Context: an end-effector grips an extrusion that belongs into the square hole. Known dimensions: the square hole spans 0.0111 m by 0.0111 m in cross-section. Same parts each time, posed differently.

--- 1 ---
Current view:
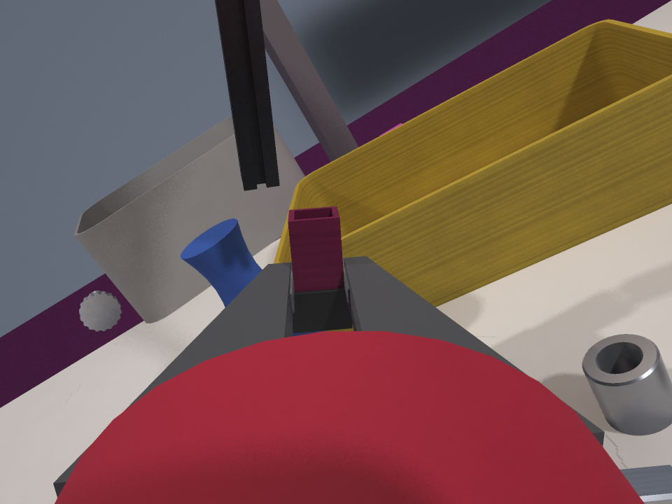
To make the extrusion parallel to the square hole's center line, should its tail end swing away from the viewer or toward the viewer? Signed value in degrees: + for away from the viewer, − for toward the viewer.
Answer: 16.9
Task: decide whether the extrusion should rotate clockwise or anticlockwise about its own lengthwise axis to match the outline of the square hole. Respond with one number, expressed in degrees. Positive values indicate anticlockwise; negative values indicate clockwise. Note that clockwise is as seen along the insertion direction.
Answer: -8.7
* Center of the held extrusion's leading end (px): (259, 180)
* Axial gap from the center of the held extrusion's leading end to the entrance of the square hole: 10.7 mm

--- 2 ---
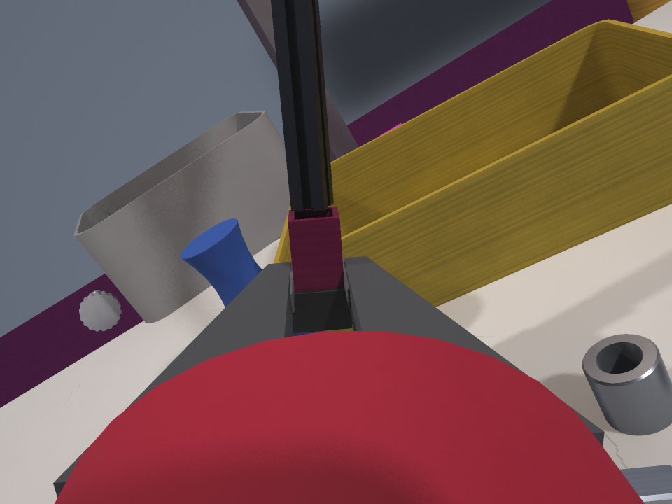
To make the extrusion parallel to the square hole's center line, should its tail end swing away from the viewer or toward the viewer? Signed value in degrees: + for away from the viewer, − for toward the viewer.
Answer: -0.6
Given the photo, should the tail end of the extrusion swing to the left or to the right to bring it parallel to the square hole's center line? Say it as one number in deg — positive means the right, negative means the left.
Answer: 0.3
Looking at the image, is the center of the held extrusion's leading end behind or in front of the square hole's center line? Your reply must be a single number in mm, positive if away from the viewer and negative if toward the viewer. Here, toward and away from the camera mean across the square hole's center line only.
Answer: 1.4
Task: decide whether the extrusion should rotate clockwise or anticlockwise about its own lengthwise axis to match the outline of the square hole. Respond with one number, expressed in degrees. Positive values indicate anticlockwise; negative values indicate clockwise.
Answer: 17.7
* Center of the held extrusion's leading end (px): (312, 207)
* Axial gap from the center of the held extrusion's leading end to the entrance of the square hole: 1.7 mm
